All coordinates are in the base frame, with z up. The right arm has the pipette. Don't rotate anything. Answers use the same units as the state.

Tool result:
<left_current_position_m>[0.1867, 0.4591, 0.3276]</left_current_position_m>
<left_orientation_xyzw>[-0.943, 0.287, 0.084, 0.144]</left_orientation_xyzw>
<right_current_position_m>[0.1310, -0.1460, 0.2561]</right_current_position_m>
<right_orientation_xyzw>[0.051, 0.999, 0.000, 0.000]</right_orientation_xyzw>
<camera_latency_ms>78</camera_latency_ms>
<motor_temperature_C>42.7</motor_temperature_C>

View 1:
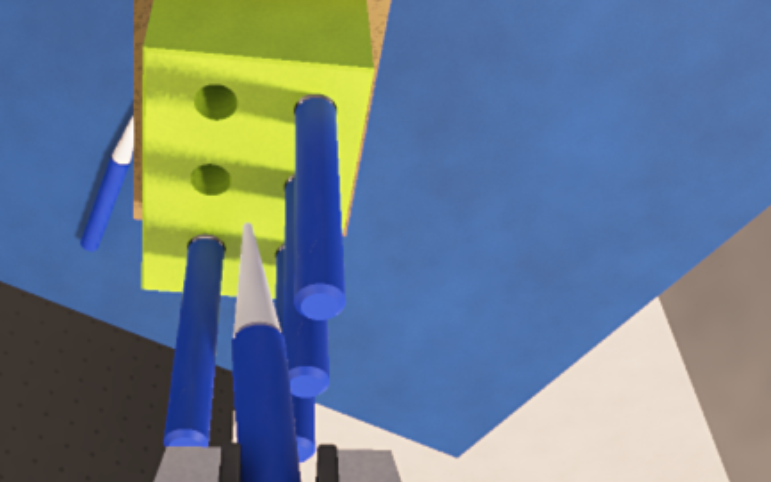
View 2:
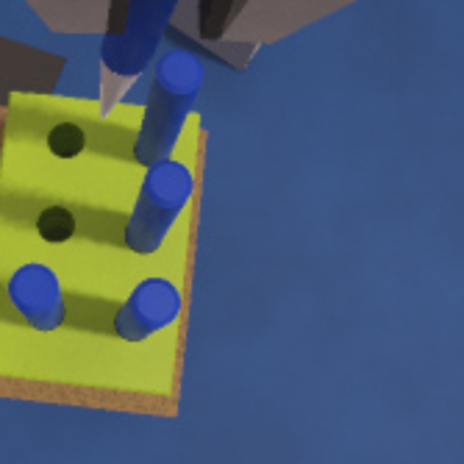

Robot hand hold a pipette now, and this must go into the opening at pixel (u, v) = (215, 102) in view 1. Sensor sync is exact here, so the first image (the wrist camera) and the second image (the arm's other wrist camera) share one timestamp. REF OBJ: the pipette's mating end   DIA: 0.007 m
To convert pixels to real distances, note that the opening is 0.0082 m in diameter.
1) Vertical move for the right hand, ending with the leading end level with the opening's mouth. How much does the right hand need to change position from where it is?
[0.0000, 0.0000, -0.0304]
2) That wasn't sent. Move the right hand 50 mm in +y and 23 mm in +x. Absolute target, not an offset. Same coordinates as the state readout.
[0.1540, -0.0960, 0.2561]
